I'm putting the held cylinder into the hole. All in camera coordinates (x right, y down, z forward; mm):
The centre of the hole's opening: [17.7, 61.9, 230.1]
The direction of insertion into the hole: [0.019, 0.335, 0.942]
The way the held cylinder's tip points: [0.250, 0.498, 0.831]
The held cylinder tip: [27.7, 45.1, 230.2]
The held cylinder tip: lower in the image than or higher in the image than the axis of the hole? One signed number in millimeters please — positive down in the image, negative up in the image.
-16
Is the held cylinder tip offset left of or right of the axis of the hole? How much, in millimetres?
10 mm right
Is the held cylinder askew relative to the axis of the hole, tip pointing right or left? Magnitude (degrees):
13.4° right
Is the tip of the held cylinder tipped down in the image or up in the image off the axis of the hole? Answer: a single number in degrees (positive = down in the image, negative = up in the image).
11.0
